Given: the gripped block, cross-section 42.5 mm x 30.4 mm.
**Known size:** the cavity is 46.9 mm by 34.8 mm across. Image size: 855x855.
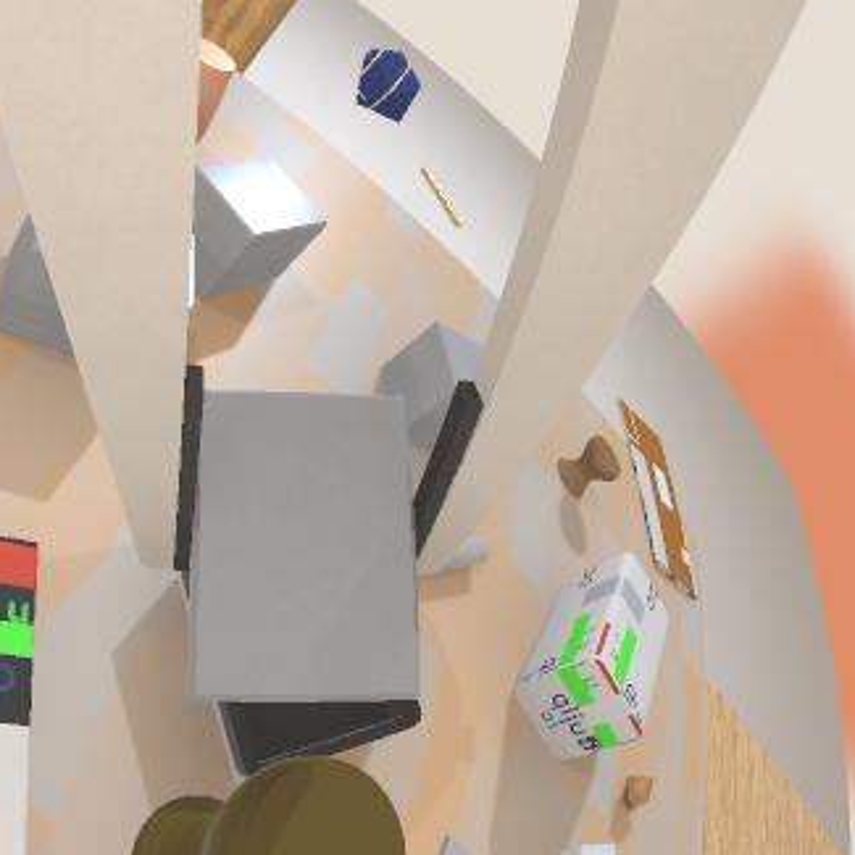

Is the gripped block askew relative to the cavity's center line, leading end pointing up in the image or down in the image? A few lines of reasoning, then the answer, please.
Leading end at [277, 578]
30 mm back along its center line: [306, 540]
If it were straight, that would be at [313, 520]
The difference has a component of 20.1 px down in the image
At about 7.1 px/mm, that's 20.1 / 7.1 = 2.8 mm
Its tail end leans asin(2.8 / 30) = 5° that way, so its leading end points up in the image
So: Up
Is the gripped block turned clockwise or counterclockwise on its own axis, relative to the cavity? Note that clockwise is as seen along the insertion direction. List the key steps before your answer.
Across its leading end, its midline runs from [194, 577] to [357, 579]
Matched to the cavity, that would run from [197, 600] to [353, 556]
So it's rolled about 17° clockwise
So: Clockwise
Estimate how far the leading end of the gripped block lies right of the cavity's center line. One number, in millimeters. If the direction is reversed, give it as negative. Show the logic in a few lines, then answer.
Leading end at [277, 578], cavity at [304, 635]
Gap along the axis ≈ 32.9 mm
Pushed straight in, it lands at [251, 618]
Its miss has a component of 52.0 px left
Scale that way ≈ 4.55 px/mm
Offset = 52.0 / 4.55 = 11.4 mm
So: -11.4
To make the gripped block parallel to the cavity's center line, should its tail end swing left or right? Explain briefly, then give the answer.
Leading end at [277, 578]
30 mm back along its center line: [306, 540]
If it were straight, that would be at [313, 520]
The difference has a component of 8.7 px left
At about 7.23 px/mm, that's 8.7 / 7.23 = 1.2 mm
Its tail end leans asin(1.2 / 30) = 2° that way, so its leading end points right
So: Right
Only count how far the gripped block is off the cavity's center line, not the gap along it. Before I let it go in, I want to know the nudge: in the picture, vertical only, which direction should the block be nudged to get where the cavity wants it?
Down
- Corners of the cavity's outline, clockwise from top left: [198, 555], [343, 517], [409, 714], [258, 763]
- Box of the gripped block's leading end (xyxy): [191, 464, 358, 696]
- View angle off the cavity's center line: 16°
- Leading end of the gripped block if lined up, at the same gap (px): [342, 600]
